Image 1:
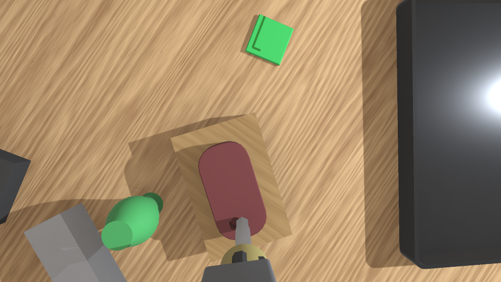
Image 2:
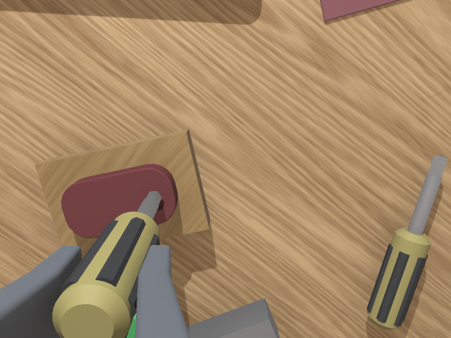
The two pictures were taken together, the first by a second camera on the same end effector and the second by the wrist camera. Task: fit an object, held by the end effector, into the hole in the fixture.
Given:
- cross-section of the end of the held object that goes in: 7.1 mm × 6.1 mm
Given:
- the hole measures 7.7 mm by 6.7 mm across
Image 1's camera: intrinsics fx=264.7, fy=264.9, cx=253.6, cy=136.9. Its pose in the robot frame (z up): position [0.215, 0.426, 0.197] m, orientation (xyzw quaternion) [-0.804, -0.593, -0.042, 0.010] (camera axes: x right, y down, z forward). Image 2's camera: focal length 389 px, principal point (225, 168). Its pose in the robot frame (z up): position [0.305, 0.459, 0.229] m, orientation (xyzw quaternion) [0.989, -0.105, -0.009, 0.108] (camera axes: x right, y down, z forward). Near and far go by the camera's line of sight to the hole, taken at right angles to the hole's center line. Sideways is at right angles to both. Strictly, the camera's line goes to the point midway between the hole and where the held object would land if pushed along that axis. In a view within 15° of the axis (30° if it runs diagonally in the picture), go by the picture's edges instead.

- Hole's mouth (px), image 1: (236, 224)
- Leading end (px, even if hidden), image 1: (242, 222)
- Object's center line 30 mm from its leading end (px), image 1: (243, 249)
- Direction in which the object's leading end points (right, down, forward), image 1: [-0.06, -0.05, 1.00]
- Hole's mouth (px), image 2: (156, 203)
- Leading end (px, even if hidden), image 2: (154, 197)
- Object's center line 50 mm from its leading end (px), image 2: (130, 243)
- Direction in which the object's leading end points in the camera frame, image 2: [-0.02, -0.23, 0.97]
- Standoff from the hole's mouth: 1 mm
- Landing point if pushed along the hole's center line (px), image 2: (154, 196)
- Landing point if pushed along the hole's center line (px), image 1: (242, 222)
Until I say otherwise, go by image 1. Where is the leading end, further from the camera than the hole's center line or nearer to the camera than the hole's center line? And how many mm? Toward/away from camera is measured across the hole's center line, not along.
Nearer, 1 mm
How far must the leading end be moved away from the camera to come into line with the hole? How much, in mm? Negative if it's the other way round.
1
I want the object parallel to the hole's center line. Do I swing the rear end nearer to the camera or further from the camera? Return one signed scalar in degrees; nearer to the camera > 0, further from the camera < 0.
1
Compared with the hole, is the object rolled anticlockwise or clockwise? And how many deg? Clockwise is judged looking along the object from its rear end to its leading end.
Clockwise, 12°
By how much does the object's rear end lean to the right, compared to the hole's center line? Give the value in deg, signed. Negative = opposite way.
-1
